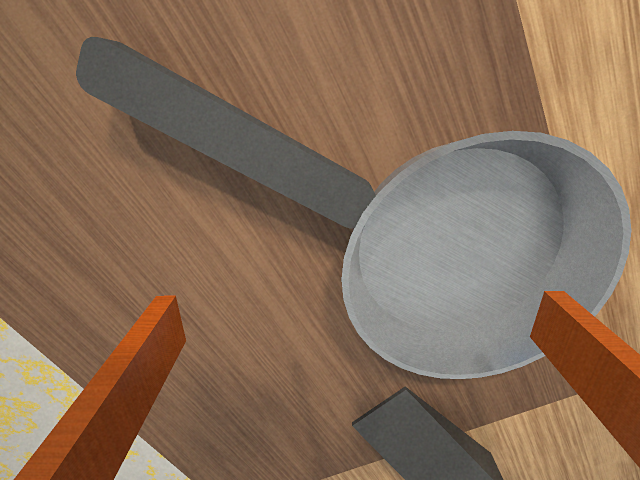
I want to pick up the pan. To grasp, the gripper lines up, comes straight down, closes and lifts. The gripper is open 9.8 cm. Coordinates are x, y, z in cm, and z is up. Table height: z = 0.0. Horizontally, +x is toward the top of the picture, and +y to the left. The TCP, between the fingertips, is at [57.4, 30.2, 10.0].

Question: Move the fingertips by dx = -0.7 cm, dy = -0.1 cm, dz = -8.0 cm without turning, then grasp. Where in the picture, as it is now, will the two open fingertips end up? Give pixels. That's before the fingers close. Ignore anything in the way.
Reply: [246, 228] and [440, 225]

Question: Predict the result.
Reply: It swings in the fingers, since they grip too far from its center of mass.

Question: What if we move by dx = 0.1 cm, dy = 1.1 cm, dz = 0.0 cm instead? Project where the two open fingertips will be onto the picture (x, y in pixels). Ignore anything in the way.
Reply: [142, 314] and [494, 310]

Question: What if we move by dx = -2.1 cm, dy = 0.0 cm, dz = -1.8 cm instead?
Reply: [211, 334] and [488, 330]

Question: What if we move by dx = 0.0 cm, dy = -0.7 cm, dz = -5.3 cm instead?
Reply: [245, 238] and [477, 235]
